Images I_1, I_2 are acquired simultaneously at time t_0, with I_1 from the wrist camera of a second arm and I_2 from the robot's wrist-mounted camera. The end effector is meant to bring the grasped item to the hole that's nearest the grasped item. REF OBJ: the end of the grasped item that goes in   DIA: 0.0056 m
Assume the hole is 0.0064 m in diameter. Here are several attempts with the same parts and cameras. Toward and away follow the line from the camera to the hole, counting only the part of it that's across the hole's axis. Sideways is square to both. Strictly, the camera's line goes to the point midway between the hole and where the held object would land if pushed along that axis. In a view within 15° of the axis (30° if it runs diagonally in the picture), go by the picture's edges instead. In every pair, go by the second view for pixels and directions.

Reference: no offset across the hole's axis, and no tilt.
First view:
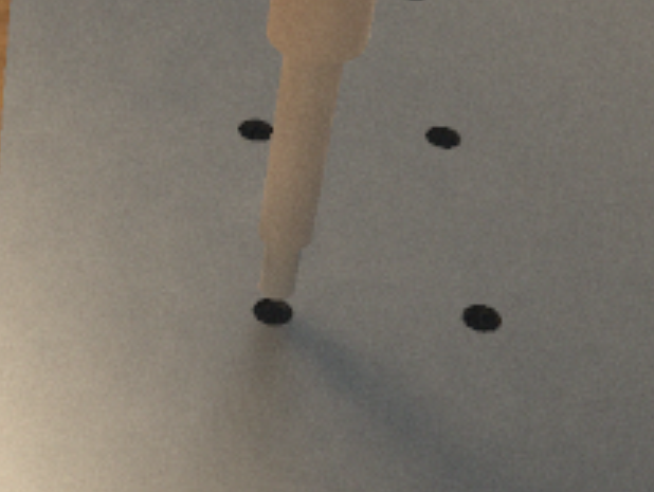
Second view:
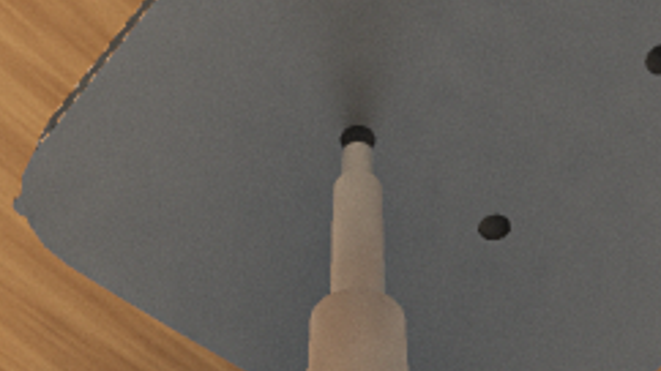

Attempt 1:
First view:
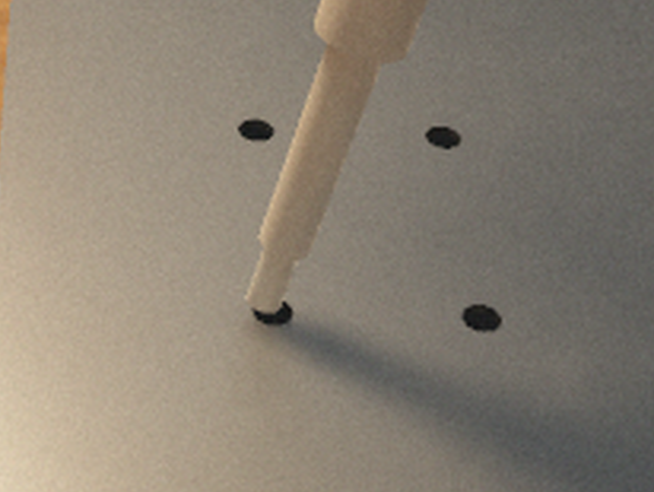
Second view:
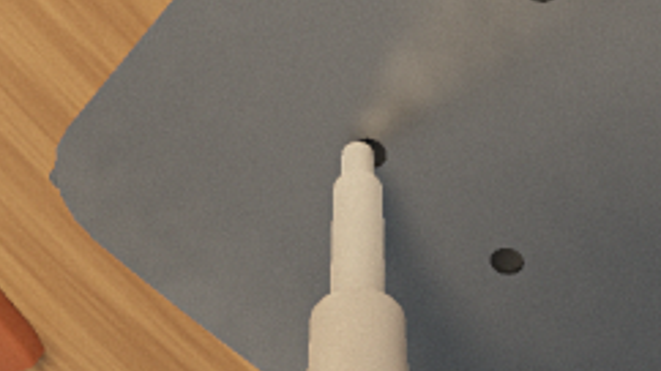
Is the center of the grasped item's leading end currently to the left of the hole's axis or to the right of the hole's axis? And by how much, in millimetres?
Left, 1.8 mm
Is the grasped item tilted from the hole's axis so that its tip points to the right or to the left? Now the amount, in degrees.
Left, 13°
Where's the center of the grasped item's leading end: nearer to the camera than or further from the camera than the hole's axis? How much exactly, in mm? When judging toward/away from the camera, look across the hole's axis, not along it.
Nearer, 0.3 mm
